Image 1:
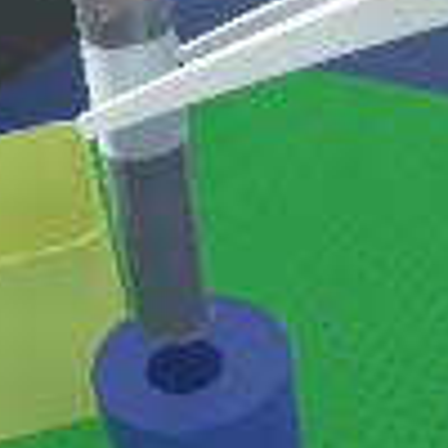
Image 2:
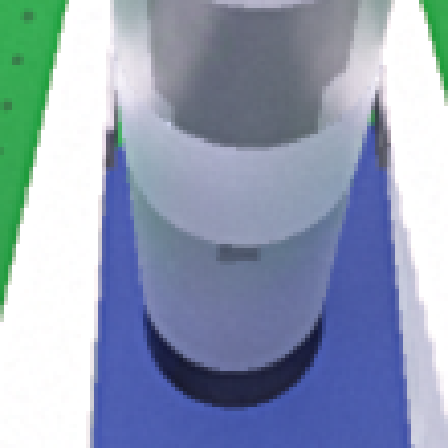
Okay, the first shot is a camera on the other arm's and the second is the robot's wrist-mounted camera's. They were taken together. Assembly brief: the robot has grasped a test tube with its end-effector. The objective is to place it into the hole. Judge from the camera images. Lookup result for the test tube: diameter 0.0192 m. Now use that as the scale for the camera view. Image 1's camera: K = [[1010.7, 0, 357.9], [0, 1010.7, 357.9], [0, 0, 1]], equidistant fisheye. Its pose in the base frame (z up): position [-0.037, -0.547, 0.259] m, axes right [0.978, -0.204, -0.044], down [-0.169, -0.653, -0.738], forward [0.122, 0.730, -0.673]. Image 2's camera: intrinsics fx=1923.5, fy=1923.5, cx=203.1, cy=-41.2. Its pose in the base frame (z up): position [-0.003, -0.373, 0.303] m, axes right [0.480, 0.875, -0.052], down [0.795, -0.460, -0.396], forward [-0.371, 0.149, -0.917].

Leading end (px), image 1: (174, 322)
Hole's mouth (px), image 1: (185, 365)
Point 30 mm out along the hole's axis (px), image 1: (165, 270)
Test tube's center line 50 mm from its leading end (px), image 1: (143, 138)
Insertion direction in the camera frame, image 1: [0.04, 0.74, 0.67]
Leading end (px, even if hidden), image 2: (233, 280)
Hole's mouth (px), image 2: (233, 317)
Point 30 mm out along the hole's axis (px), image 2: (221, 247)
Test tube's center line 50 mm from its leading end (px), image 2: (242, 129)
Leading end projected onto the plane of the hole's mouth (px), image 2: (238, 310)
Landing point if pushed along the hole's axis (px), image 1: (183, 364)
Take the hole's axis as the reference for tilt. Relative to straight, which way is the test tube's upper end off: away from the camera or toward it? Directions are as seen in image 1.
Its upper end is off away from the camera.
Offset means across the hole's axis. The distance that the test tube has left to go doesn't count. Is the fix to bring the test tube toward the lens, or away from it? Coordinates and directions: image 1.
Toward the lens, 1 mm.
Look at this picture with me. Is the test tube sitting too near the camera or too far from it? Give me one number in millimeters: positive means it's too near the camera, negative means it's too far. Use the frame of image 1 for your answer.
-1 mm
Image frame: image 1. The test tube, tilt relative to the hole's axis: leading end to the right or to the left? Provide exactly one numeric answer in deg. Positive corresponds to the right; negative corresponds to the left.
-2
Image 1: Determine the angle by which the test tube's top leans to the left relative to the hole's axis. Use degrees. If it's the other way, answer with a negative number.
-2
